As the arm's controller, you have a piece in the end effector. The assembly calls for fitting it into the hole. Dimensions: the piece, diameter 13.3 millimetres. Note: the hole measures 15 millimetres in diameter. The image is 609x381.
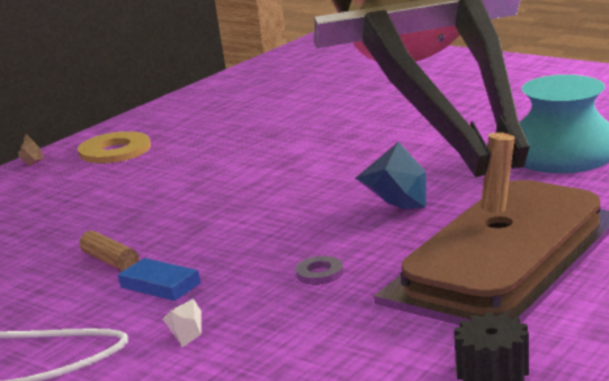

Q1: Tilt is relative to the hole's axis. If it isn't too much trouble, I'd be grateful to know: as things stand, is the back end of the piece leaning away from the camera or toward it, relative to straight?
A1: Away
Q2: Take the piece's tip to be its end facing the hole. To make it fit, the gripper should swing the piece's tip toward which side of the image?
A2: Right
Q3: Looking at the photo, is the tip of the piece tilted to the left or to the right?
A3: To the left.
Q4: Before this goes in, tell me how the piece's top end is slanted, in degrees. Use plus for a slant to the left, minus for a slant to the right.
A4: -8°
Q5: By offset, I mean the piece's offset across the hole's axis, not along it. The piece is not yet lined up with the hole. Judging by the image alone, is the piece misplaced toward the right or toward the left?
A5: Toward the left
